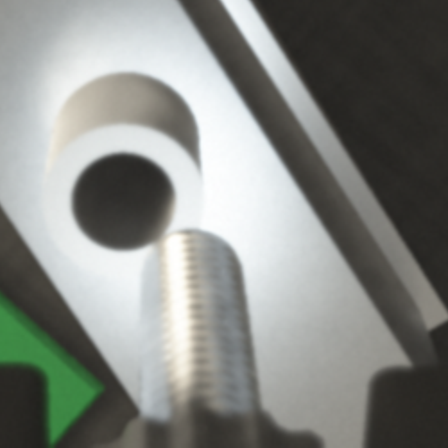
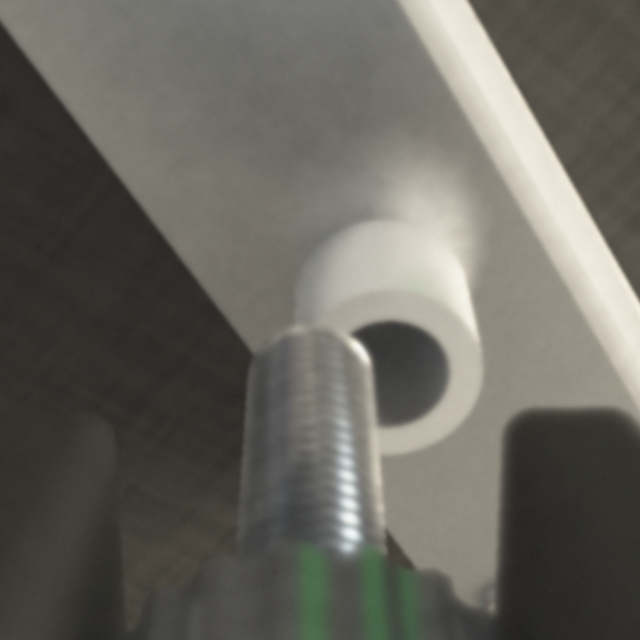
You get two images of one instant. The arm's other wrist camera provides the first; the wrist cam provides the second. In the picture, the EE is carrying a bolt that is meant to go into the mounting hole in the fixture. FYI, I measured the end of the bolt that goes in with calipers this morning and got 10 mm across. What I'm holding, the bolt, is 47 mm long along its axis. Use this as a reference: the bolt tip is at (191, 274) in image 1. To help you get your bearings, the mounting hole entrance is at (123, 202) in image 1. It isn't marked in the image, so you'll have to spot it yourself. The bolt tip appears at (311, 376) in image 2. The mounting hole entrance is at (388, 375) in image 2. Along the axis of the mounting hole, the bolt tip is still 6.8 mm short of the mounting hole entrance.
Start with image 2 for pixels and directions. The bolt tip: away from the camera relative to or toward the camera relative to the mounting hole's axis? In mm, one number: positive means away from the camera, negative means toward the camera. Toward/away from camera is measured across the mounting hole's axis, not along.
-4
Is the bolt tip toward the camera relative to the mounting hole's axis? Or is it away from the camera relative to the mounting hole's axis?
toward
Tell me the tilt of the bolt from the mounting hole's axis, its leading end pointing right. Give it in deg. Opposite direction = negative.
0
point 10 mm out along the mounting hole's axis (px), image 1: (121, 252)
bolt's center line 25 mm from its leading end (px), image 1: (202, 442)
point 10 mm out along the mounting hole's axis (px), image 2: (395, 438)
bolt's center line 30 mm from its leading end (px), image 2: (311, 618)
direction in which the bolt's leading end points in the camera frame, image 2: [-0.01, -0.56, 0.83]
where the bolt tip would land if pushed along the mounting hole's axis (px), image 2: (310, 335)
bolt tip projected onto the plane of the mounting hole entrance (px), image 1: (189, 239)
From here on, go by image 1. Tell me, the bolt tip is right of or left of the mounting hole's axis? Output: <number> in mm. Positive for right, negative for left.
7
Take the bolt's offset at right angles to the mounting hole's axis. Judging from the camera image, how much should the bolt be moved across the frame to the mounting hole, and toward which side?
7 mm toward the left
